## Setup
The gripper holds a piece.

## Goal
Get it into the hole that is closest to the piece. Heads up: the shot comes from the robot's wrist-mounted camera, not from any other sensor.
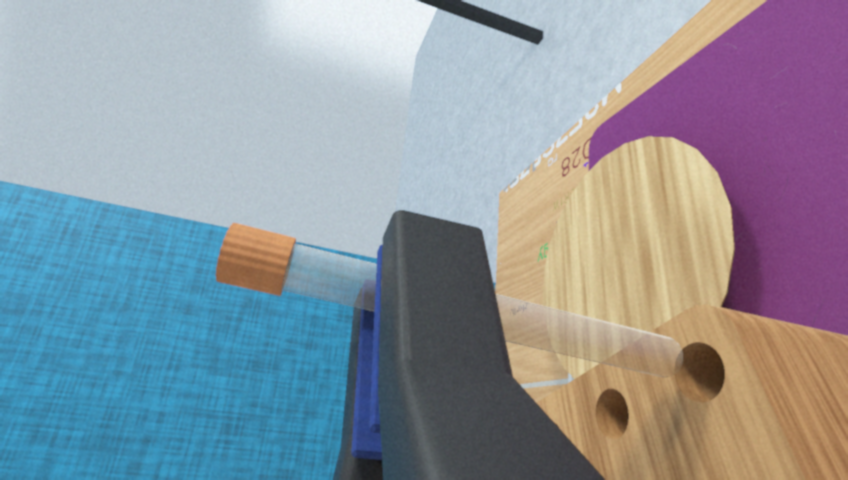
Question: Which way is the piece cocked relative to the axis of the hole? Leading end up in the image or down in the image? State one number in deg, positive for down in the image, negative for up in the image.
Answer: +3
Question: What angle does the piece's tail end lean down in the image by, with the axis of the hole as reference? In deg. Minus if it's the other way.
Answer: -3
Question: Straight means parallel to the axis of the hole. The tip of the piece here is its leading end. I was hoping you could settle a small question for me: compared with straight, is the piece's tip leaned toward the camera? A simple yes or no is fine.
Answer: Yes
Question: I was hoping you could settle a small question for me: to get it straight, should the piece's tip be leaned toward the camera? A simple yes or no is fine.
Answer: No
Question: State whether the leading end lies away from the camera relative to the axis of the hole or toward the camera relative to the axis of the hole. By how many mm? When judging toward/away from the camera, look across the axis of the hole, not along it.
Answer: away, 0.4 mm
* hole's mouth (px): (698, 371)
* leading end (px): (668, 358)
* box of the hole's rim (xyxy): [674, 342, 725, 402]
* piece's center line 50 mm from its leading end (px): (435, 302)
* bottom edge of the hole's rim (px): (695, 401)
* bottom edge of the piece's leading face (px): (666, 376)
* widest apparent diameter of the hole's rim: 61 px
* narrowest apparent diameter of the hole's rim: 50 px
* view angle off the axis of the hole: 43°
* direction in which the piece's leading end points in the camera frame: [0.95, 0.25, 0.19]
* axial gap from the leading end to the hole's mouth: 7.3 mm
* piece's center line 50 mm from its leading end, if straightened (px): (438, 316)
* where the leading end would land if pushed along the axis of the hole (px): (697, 363)
